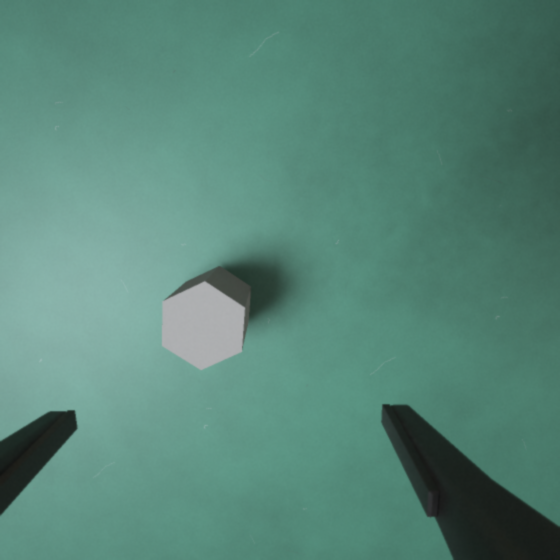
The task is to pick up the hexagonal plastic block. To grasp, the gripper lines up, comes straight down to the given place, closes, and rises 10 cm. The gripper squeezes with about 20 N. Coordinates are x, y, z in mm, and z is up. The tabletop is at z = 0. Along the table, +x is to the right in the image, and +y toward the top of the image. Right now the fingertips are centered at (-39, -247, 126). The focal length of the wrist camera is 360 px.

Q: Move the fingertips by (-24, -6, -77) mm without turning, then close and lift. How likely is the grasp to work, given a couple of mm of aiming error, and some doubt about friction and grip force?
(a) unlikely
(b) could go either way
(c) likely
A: a

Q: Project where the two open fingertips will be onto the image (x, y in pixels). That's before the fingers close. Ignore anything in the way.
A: (117, 332) and (280, 329)

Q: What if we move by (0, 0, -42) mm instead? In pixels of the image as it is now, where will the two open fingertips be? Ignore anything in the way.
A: (140, 350) and (347, 346)

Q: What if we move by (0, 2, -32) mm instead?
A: (128, 355) and (353, 351)

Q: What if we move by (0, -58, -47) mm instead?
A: (156, 479) and (339, 475)

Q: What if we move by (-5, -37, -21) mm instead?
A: (110, 484) and (340, 480)
